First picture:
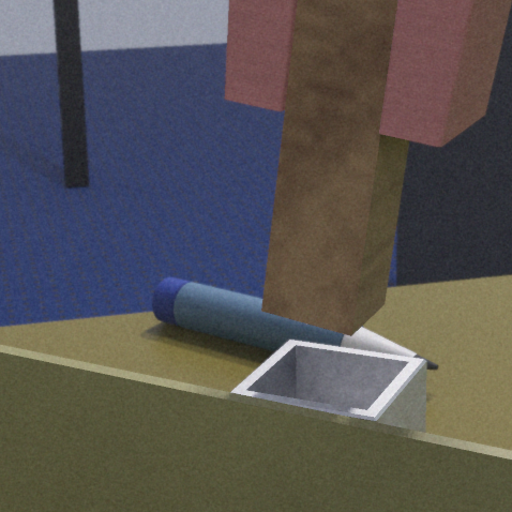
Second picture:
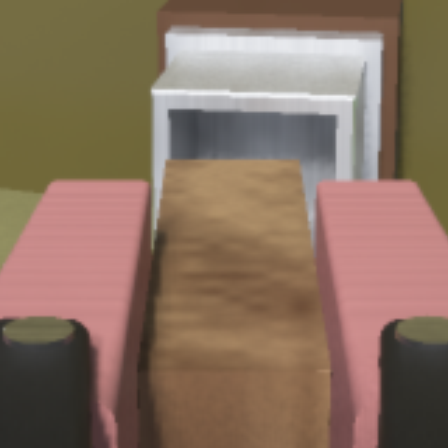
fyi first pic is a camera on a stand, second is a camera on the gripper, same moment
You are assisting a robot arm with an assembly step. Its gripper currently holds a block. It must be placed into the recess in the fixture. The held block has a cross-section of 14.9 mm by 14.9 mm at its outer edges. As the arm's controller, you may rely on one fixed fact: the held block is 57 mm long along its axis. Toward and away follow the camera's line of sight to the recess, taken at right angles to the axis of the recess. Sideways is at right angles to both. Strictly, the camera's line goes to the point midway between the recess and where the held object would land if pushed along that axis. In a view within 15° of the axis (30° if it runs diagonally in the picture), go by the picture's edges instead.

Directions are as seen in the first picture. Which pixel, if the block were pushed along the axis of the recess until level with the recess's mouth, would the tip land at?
[324, 374]

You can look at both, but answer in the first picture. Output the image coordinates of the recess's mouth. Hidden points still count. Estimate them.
[329, 375]

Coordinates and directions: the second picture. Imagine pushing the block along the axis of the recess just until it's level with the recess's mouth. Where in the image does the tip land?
[245, 192]

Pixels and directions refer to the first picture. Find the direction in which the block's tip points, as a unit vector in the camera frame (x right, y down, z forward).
[-0.11, 0.93, 0.34]

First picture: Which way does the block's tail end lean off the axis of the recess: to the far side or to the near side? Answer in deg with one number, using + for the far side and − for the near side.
-3

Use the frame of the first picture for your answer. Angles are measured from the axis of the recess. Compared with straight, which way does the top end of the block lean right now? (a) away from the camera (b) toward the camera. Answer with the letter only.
b

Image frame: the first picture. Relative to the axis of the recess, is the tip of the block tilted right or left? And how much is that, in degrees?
left, 7 deg

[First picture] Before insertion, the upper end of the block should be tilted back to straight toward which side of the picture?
Left

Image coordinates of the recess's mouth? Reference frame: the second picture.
[251, 192]

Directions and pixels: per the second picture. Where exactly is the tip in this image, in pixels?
[232, 223]

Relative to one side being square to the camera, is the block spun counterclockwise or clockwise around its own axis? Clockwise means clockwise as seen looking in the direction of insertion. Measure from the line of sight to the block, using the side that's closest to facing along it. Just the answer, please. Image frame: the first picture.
clockwise

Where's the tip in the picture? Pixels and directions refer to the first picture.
[324, 307]

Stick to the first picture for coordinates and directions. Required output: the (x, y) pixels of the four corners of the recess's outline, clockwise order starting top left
[245, 390], [295, 344], [409, 361], [367, 410]

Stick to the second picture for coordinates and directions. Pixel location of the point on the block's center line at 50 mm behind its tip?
[233, 420]

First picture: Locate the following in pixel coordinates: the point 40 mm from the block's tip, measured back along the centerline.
[357, 56]

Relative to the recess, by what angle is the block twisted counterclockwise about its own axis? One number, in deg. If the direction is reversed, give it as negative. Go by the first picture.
0

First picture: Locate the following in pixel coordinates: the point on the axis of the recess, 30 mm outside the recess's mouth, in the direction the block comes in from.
[328, 192]

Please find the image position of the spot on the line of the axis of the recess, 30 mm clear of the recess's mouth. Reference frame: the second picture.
[215, 283]

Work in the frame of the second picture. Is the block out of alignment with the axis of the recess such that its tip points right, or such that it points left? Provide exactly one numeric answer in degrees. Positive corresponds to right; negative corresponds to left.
-7

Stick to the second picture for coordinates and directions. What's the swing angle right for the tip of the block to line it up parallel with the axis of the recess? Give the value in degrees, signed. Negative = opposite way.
7
